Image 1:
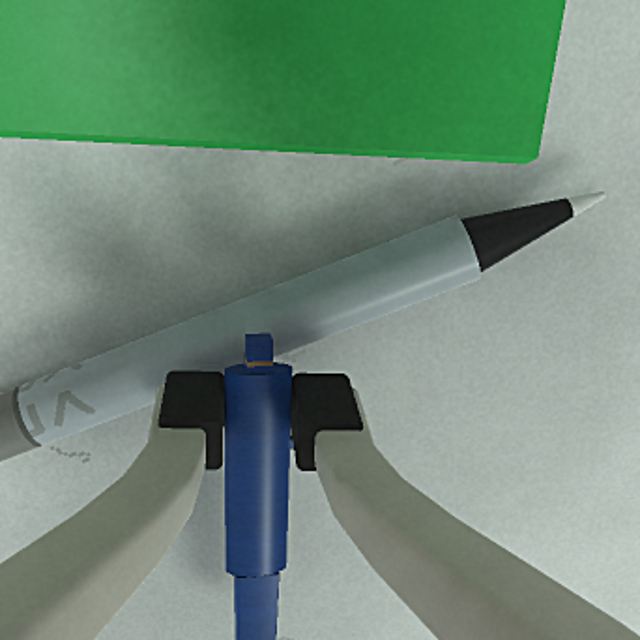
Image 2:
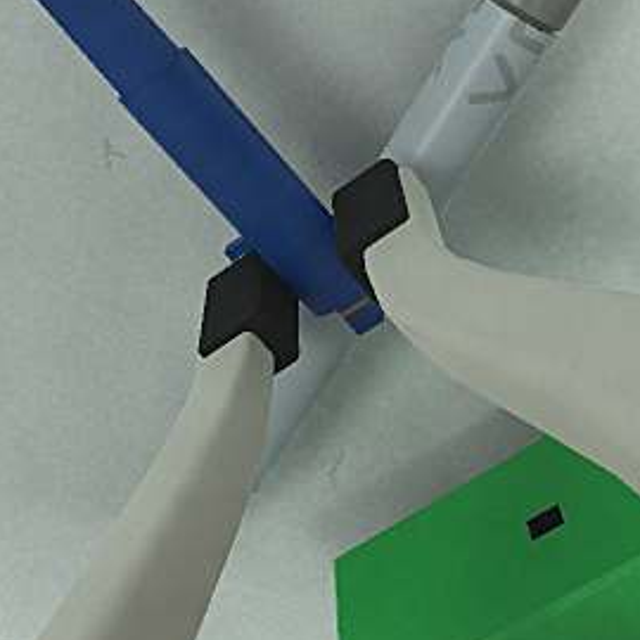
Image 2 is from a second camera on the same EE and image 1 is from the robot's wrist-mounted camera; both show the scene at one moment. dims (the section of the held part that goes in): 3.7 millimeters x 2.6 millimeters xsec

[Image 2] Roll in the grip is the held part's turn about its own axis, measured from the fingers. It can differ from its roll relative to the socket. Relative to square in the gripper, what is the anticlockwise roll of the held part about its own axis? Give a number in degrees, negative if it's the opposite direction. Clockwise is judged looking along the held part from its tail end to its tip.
-7
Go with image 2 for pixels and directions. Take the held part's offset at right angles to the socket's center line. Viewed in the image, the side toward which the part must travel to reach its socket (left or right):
Right
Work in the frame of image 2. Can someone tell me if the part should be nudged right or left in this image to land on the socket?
It should be nudged right.
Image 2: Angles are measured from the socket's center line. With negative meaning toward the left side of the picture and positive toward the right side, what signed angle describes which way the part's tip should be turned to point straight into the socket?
-2°
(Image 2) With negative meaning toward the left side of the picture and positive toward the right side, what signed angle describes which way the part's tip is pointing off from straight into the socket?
+2°
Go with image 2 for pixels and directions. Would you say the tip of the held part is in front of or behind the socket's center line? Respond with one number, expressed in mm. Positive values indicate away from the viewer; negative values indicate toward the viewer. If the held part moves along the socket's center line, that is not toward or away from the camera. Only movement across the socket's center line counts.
+10.2
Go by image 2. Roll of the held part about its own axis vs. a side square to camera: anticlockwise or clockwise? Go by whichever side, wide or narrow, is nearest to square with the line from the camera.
clockwise
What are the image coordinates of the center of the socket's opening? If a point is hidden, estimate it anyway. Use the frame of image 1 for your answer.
(243, 133)
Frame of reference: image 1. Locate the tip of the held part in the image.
(259, 336)
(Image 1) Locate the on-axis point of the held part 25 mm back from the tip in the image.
(257, 491)
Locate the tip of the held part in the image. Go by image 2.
(372, 322)
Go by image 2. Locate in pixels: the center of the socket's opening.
(545, 522)
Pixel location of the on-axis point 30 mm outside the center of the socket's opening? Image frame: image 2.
(401, 343)
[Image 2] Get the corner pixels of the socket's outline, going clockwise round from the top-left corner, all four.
(526, 521), (557, 504), (563, 522), (532, 540)
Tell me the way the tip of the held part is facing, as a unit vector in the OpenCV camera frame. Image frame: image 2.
[0.62, 0.72, 0.31]
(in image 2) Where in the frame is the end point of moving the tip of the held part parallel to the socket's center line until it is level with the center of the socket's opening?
(502, 483)
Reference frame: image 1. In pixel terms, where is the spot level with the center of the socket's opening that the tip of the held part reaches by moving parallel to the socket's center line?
(271, 123)
